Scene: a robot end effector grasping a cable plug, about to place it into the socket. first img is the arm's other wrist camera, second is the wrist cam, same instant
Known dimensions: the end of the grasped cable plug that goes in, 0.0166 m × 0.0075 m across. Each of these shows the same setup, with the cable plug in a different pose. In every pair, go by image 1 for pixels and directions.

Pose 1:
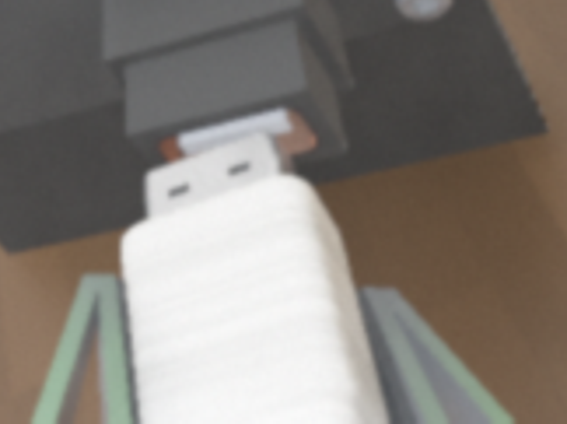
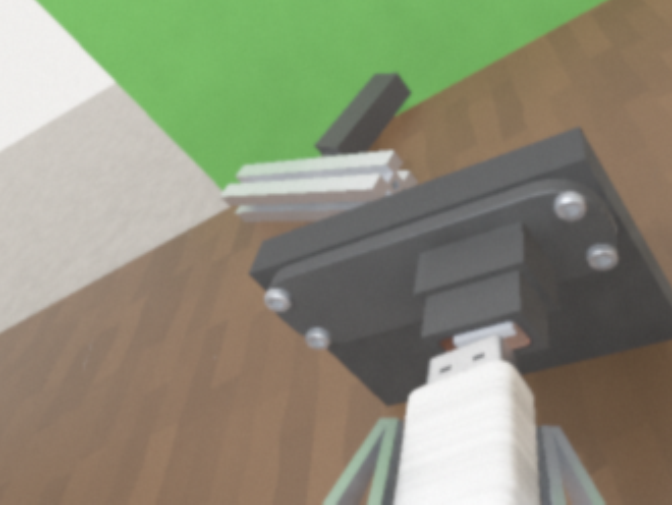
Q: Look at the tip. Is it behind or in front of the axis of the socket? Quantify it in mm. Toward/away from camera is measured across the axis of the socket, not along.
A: behind, 0.1 mm
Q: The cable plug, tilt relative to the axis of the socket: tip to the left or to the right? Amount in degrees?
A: left, 2 degrees
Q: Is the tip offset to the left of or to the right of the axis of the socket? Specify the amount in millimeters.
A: left, 2.4 mm
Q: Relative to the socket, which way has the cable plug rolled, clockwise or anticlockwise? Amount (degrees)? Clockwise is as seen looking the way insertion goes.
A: anticlockwise, 1 degree
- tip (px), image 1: [219, 173]
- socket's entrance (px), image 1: [236, 144]
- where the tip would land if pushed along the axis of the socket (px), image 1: [216, 145]

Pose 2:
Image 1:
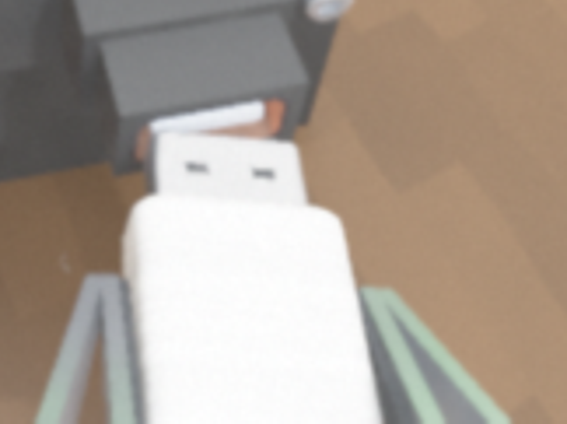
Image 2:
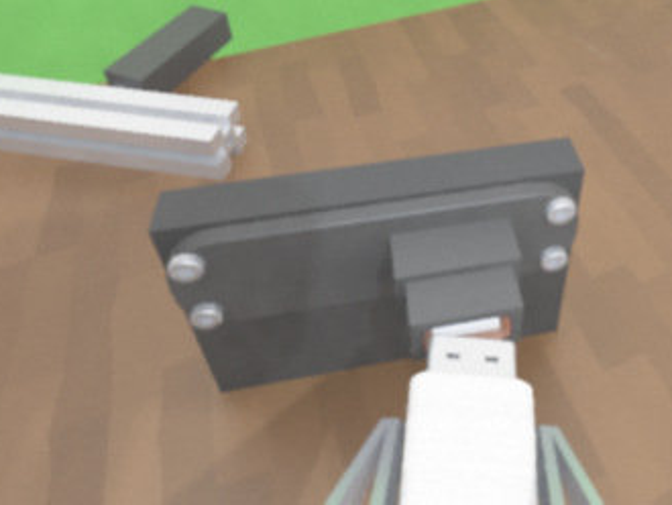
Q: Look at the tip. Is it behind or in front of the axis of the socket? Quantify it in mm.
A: behind, 0.3 mm
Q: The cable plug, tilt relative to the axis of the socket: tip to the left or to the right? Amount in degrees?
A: right, 12 degrees
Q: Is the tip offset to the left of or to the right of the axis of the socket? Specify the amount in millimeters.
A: right, 0.1 mm
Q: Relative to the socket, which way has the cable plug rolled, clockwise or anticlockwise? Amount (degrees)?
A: clockwise, 5 degrees
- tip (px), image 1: [218, 154]
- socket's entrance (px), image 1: [209, 130]
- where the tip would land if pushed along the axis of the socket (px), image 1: [211, 131]

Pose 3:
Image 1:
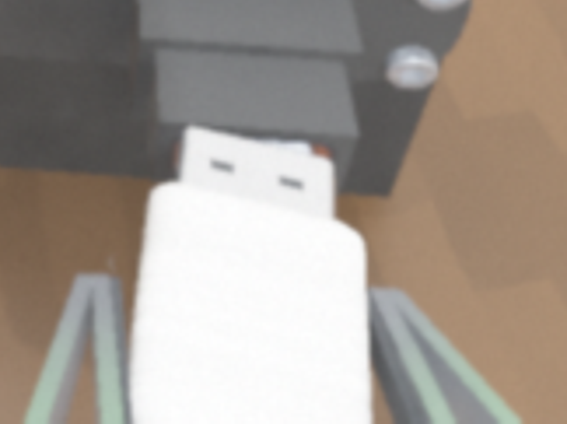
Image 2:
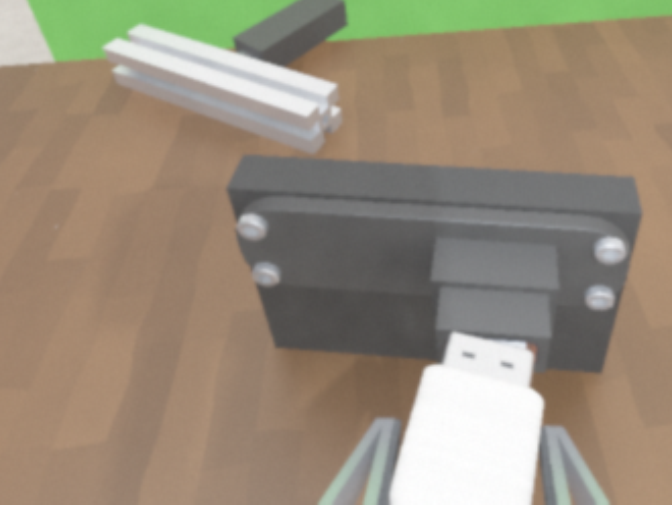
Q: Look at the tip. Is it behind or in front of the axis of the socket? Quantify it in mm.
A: in front, 2.8 mm
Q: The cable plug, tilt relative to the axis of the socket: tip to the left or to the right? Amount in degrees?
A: right, 9 degrees
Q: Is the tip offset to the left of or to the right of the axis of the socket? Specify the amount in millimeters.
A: right, 0.3 mm
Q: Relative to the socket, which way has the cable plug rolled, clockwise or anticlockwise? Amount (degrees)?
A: 0 degrees
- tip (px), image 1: [253, 160]
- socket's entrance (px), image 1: [250, 159]
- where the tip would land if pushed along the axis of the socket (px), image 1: [252, 146]

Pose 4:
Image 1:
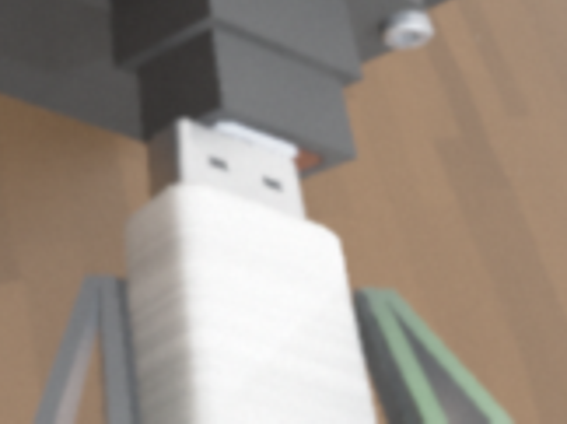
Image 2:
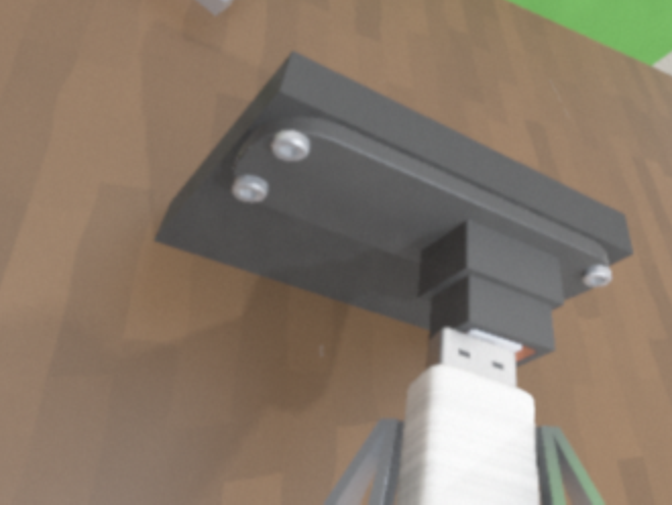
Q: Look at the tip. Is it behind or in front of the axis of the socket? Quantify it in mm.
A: in front, 4.3 mm
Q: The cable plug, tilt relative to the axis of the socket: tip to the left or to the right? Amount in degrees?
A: 0 degrees
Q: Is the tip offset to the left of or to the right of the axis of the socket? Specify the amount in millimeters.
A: left, 3.5 mm
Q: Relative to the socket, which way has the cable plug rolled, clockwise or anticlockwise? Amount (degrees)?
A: anticlockwise, 7 degrees
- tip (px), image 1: [220, 154]
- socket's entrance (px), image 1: [251, 151]
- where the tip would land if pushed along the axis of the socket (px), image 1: [218, 138]
